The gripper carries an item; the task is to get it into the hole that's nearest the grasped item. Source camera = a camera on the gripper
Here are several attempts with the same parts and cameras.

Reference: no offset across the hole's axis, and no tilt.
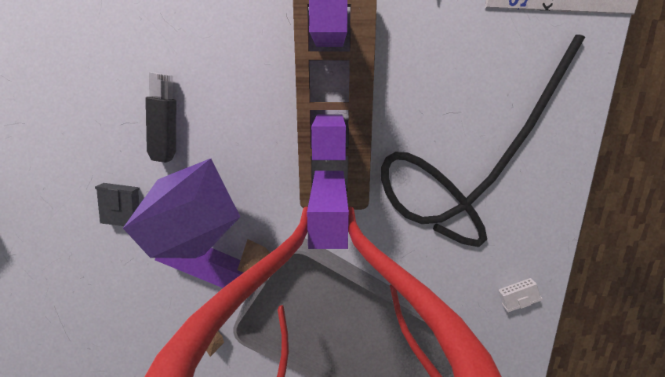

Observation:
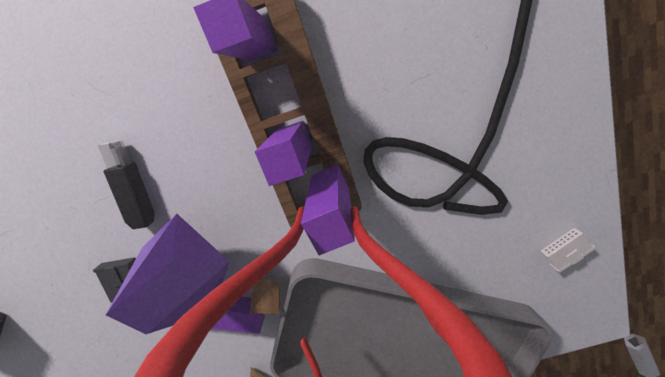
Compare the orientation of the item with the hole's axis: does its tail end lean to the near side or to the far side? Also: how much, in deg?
far side, 1°
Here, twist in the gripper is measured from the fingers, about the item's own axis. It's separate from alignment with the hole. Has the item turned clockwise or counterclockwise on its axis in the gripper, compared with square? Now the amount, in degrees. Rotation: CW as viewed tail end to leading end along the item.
counterclockwise, 25°
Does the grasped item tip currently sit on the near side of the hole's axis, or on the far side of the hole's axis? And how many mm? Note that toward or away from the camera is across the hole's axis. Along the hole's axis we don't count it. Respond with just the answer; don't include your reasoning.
near side, 5.9 mm
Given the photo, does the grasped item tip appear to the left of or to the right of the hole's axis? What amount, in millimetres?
right, 12.3 mm
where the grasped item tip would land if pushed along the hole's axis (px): (330,180)

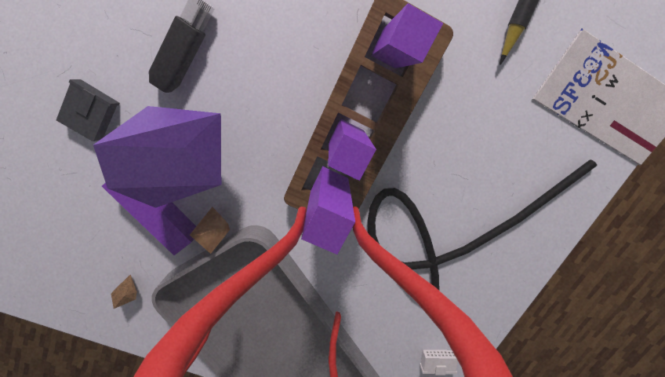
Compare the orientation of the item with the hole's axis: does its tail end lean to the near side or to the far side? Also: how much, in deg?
0°
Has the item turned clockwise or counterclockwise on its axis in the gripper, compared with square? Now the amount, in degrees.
clockwise, 26°
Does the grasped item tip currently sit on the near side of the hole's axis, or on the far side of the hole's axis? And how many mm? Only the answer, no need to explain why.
near side, 1.8 mm
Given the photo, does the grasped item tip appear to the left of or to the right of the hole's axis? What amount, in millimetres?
right, 1.7 mm
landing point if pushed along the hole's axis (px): (329,179)

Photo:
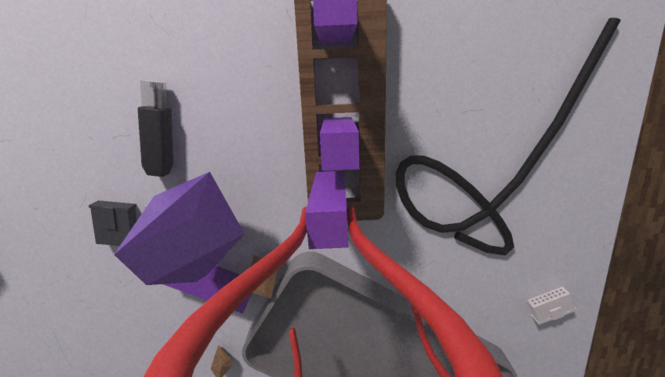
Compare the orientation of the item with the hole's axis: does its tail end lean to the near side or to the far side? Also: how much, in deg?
0°
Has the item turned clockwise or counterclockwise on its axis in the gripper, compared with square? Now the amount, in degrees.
counterclockwise, 3°
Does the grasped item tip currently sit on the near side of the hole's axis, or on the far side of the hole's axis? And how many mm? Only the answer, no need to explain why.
far side, 0.2 mm
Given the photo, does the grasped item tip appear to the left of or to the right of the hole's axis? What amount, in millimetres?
left, 5.5 mm
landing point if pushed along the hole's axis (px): (331,183)

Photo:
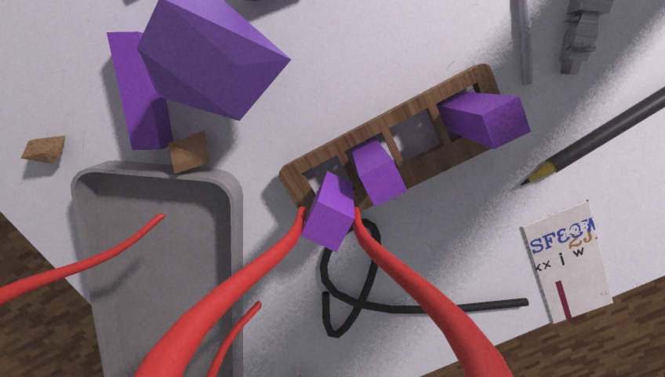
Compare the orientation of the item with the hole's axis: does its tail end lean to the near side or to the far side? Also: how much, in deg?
near side, 4°
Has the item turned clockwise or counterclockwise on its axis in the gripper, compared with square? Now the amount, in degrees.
clockwise, 26°
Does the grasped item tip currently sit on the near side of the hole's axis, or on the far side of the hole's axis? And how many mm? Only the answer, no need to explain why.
far side, 3.5 mm
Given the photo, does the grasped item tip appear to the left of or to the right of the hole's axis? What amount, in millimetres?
right, 3.4 mm
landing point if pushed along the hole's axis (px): (333,187)

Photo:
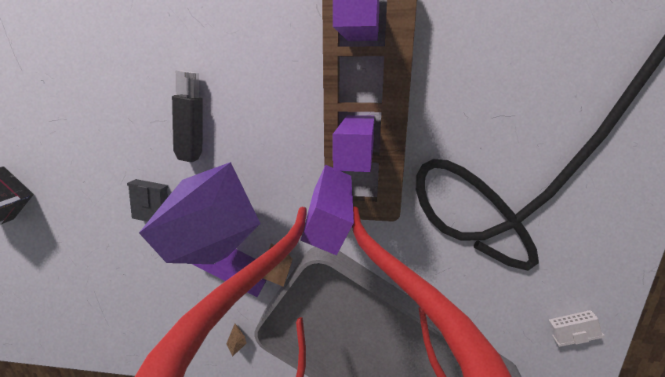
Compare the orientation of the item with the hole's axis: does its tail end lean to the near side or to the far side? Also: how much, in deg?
near side, 2°
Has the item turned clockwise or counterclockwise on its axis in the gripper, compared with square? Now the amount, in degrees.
clockwise, 24°
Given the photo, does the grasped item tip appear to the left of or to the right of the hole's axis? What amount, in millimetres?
left, 14.2 mm
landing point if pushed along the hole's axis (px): (333,179)

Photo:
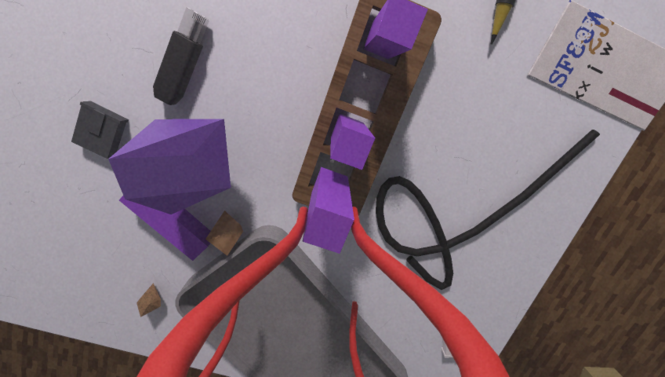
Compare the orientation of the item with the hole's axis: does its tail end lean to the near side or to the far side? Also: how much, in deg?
0°
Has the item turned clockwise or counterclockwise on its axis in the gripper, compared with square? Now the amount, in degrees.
clockwise, 20°
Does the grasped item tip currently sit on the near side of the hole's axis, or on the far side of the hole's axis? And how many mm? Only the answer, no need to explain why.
far side, 0.4 mm
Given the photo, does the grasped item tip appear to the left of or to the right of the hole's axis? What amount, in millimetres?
left, 1.4 mm
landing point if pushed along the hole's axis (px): (329,176)

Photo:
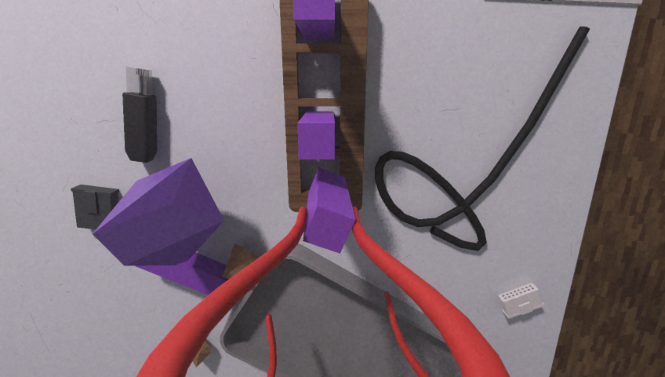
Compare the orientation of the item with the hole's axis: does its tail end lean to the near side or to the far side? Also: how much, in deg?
0°
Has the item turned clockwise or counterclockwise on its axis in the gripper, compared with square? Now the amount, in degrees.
clockwise, 22°
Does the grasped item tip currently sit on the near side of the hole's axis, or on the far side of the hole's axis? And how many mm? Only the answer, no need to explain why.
far side, 3.0 mm
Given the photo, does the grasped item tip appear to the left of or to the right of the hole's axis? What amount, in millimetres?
right, 4.4 mm
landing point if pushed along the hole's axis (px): (326,179)
